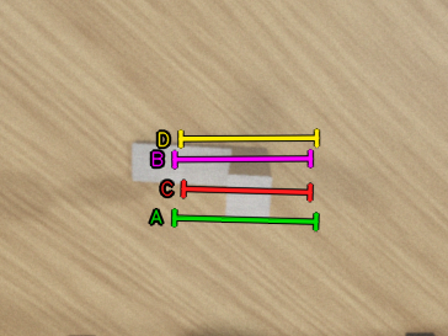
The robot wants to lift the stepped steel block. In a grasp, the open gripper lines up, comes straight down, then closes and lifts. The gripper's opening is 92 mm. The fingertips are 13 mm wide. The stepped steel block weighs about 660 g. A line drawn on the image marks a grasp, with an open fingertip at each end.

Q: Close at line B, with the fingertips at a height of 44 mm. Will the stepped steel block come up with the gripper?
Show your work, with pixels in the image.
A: Open fingertips: [174, 159] and [310, 158]
Way in: clear.
The fingers overlap it by 28 mm from their tips.
Width at the pads: 26 mm
Once gripped, the pads press on it head-on.
Weight: about 660 g
Center of mass: [226, 173], 21 mm horizontally from the middle of where it's gripped
The pads can hold that.
Answer: Yes.
